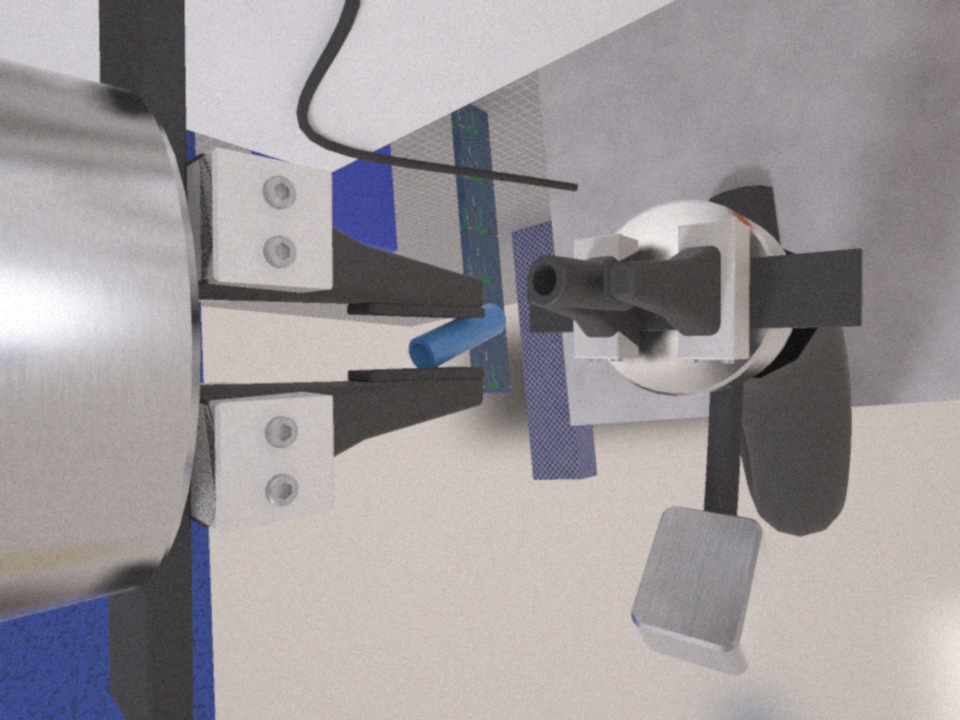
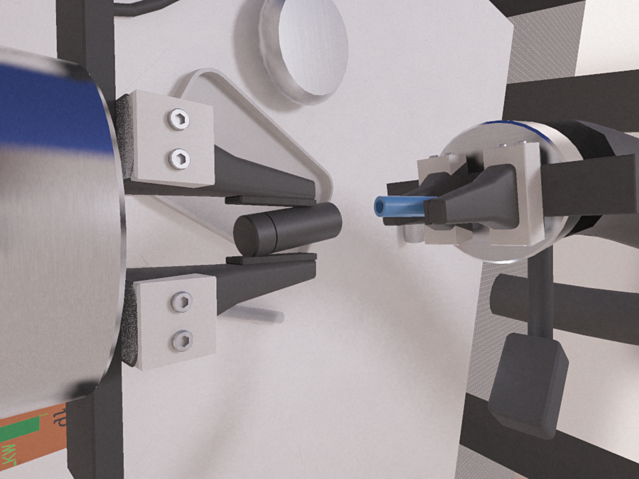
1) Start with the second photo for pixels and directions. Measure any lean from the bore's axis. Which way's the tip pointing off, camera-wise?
Away from the camera.
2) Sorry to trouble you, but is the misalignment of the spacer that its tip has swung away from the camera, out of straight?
Yes
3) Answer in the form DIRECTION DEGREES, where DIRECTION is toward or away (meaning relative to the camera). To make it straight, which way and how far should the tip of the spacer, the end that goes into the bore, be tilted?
toward 17.9
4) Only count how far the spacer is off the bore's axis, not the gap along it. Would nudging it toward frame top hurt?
Yes
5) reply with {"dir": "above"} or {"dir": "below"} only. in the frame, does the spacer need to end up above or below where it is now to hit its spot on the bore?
{"dir": "below"}
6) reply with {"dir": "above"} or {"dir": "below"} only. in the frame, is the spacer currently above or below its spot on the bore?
{"dir": "above"}
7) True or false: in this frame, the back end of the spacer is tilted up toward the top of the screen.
False
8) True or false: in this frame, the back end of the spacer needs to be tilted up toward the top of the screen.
True
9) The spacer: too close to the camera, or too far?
Too close
